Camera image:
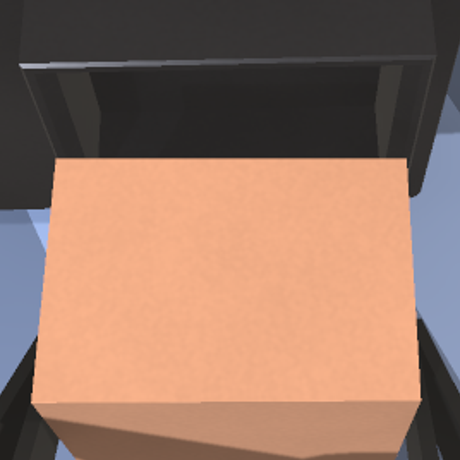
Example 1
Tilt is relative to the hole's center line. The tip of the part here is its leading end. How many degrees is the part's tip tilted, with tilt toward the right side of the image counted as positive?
2°
